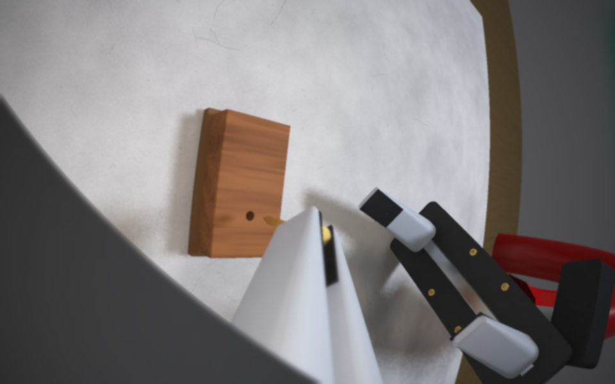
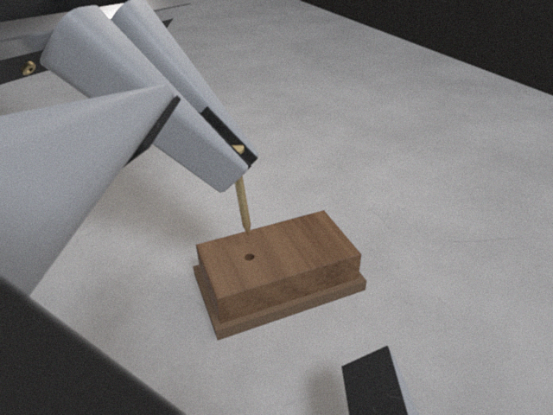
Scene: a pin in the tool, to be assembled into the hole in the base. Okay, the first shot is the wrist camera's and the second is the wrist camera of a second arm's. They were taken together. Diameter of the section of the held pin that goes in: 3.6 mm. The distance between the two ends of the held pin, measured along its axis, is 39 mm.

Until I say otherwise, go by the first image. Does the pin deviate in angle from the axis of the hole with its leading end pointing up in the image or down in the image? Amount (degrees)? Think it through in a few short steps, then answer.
Leading end at (263,217)
10 mm back along its center line: (275,222)
If it were straight, that would be at (277,220)
The difference has a component of 1.7 px down in the image
At about 2.56 px/mm, that's 1.7 / 2.56 = 0.7 mm
Its back end leans asin(0.7 / 10) = 4° that way, so its leading end points up in the image
Answer: Up, 4 degrees

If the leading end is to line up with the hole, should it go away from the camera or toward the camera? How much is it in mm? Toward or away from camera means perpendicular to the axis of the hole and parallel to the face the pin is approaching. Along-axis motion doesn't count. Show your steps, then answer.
The first image: leading end at (263,217), hole at (250,215)
The second image: leading end at (248,235), hole at (249,257)
Let g be the gap along the axis, d the offset away from the first image's camera, and s the offset downward in the first image
s ≈ -0.4 mm
In the first image it looks 5.6 mm out along the axis: 0.52 g + 0.86 d = 5.6
In the second image it looks 8.8 mm out along the axis: 0.74 g - 0.67 d - 0.1 s = 8.8
Solving: g = 11.5 mm, d = -0.4 mm
Answer: Away, 0.4 mm
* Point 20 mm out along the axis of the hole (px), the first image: (275,221)
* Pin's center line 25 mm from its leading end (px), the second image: (239,182)
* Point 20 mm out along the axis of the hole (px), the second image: (246,219)
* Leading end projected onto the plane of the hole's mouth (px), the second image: (250,256)
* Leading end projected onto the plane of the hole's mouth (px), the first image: (249,214)
